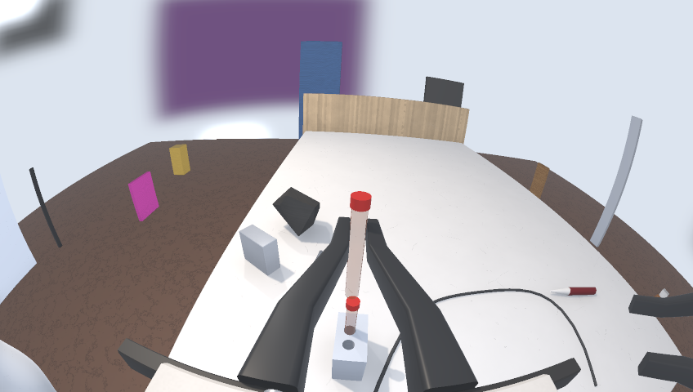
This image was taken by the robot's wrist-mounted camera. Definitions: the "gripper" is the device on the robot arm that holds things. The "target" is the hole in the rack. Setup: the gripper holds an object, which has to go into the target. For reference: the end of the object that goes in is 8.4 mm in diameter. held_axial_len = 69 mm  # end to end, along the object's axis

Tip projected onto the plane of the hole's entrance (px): [346, 340]
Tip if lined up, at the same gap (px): [354, 299]
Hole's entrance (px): [348, 344]
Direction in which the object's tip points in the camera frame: [-0.05, 0.90, 0.44]
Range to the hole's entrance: 20.6 cm
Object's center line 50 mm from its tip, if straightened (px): [358, 229]
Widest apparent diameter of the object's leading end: 12 px
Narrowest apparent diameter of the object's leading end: 9 px
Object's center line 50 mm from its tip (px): [358, 229]
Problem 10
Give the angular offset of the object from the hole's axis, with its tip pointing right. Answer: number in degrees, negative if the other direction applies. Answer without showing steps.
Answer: 0
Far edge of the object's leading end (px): [352, 290]
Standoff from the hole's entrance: 57 mm
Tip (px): [351, 294]
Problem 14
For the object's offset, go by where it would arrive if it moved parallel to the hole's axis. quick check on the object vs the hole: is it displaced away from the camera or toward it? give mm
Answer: away from the camera, 4 mm
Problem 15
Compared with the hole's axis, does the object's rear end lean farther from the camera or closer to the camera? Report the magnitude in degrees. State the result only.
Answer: 0 deg
